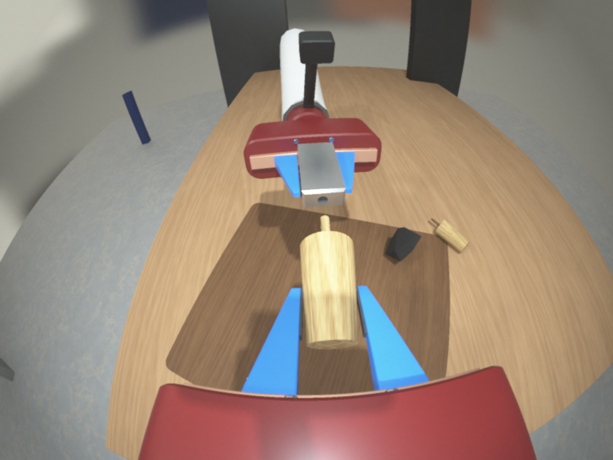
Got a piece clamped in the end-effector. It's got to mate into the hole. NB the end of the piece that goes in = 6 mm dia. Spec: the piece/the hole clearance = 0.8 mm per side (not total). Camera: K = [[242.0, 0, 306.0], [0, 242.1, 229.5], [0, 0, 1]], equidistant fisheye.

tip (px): (324, 218)
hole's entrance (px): (322, 200)
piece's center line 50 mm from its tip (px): (329, 286)
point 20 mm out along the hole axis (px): (326, 220)
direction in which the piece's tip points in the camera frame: [-0.01, -0.79, 0.62]
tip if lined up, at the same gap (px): (325, 219)
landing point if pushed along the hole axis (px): (321, 199)
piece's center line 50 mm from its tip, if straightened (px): (335, 285)

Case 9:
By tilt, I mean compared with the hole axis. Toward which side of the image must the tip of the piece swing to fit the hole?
Left

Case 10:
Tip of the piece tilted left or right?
Right

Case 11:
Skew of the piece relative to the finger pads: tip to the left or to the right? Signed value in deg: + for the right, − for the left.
0.0

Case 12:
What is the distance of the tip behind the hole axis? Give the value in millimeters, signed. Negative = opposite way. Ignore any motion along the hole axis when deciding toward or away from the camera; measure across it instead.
-1.2

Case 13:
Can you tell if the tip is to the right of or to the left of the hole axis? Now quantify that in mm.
left, 0.7 mm
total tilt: 3.9°
